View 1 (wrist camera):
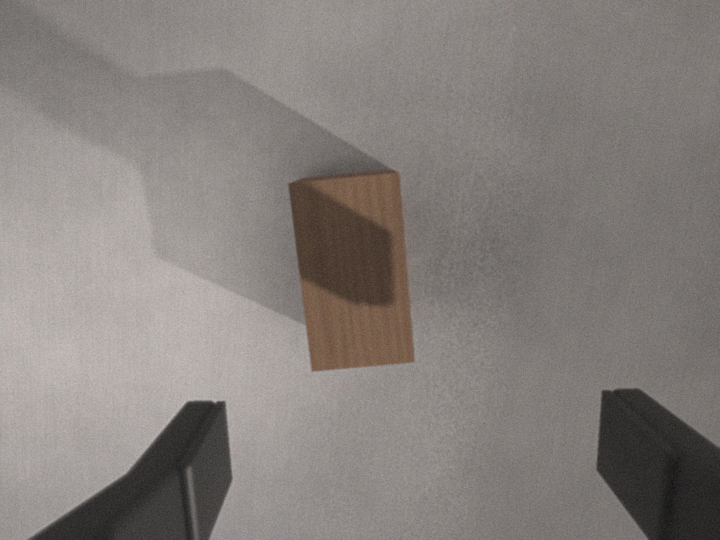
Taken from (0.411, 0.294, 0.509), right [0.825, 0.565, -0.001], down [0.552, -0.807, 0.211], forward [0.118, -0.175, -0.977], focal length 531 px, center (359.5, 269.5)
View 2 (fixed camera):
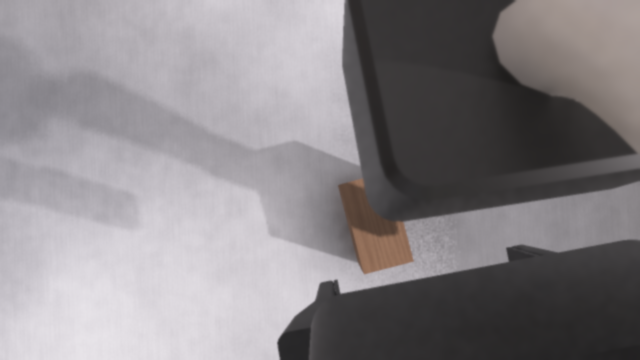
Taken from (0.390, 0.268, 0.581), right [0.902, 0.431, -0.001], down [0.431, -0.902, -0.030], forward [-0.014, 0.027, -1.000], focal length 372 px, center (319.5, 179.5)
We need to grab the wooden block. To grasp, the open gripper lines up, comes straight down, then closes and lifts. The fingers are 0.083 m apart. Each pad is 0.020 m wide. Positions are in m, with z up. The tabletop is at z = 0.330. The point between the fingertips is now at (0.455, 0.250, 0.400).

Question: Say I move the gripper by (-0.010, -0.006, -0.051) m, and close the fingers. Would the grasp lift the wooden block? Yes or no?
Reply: Yes

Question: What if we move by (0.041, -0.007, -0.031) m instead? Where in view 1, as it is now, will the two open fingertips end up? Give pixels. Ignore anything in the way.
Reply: (362, 474) and (645, 466)

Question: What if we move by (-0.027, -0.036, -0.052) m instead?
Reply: (140, 396) and (394, 389)
